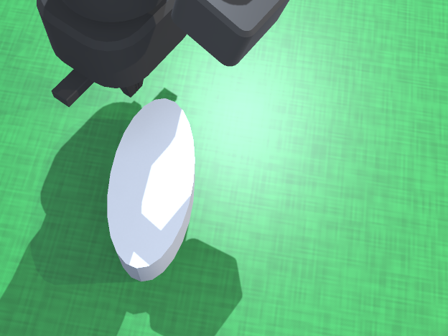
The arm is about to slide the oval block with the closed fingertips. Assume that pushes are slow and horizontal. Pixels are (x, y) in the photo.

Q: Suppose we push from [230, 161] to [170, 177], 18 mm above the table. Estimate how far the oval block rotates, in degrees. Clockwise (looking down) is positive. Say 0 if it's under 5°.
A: 0
